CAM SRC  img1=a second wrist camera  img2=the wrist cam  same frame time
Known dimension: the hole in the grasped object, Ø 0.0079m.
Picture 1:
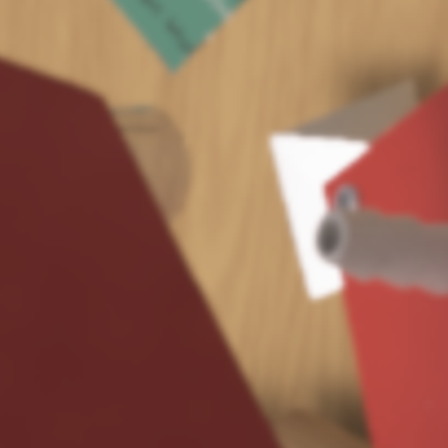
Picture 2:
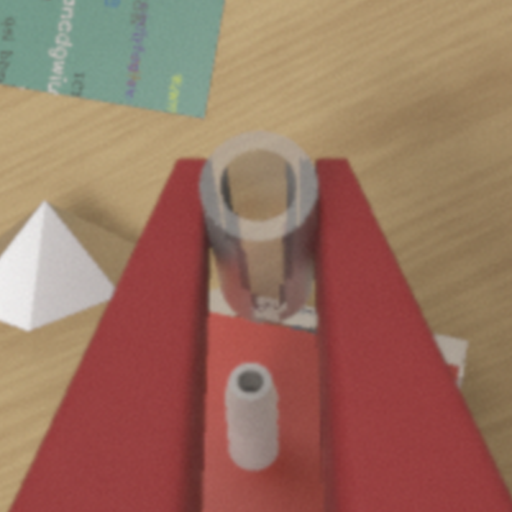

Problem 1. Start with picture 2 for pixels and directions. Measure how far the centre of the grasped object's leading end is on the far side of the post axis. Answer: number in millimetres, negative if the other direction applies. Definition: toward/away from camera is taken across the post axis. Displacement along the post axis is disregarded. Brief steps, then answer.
Picture 2: leading end at [266, 279], post at [250, 381]
Picture 1: leading end at [151, 166], post at [329, 236]
Let g be the gap along the axis, d the offset away from picture 2's camera, and s the offset to the right in picture 2
s ≈ 2.6 mm
In picture 2 it looks 12.7 mm out along the axis: 0.5 g + 0.87 d - 0.01 s = 12.7
In picture 1 it looks 17.7 mm out along the axis: 0.81 g + 0.44 d - 0.39 s = 17.7
Solving: g = 22.0 mm, d = 2.0 mm
So: +2.0
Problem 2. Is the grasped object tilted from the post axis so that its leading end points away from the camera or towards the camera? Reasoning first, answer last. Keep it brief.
If it were straight, the grasped object would be seen about 34° from end-on
It's seen about 17° from end-on
Its tail end leans 34 - 17 = 17° towards the camera, so its leading end points away from the camera
So: away
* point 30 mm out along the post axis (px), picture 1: [72, 186]
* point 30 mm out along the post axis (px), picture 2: [243, 256]
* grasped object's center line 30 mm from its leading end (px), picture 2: [259, 195]
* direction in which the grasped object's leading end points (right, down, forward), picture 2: [0.05, 0.34, 0.94]
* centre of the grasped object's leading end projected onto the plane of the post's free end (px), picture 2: [268, 367]
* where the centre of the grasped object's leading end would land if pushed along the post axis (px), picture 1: [334, 204]
